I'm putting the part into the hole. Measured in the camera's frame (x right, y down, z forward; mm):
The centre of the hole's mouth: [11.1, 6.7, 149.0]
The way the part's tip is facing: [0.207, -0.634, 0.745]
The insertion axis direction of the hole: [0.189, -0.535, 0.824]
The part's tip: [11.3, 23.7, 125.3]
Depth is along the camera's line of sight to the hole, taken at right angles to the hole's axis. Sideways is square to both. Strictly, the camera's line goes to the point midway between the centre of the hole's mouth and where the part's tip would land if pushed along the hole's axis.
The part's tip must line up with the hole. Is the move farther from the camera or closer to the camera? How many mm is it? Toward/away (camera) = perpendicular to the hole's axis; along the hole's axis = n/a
Closer, 0.8 mm
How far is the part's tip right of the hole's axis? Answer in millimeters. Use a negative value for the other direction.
5.8
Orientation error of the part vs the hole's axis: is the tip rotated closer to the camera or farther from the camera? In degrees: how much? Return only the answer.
Closer, 7 deg
